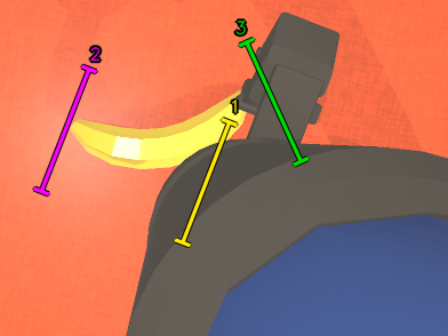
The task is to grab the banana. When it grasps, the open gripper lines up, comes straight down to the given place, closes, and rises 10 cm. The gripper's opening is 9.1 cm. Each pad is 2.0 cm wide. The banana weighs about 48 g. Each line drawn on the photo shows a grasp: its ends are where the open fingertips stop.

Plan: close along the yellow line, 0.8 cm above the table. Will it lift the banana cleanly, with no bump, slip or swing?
No.
